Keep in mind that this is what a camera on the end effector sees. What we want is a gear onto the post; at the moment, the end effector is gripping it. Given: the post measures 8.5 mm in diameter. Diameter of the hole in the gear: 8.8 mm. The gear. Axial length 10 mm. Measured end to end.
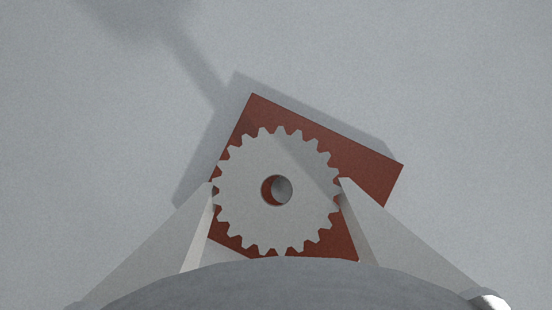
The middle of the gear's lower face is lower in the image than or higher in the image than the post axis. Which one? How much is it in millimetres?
0.1 mm higher

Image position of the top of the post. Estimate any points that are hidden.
(284, 189)

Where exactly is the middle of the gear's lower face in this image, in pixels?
(276, 190)

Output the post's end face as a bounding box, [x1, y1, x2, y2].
[271, 175, 298, 203]

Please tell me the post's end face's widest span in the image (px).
28

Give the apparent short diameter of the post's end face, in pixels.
27

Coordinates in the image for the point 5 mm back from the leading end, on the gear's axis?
(276, 190)

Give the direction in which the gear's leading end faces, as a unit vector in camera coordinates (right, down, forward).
[0.00, 0.08, 1.00]

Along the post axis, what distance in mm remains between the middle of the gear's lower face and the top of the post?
Hard to tell when looking along the axis: roughly 0 to 10 mm. A side view would settle it.

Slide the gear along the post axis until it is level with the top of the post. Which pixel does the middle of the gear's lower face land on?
(276, 189)

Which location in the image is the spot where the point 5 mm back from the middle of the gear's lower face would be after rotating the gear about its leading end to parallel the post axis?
(276, 191)
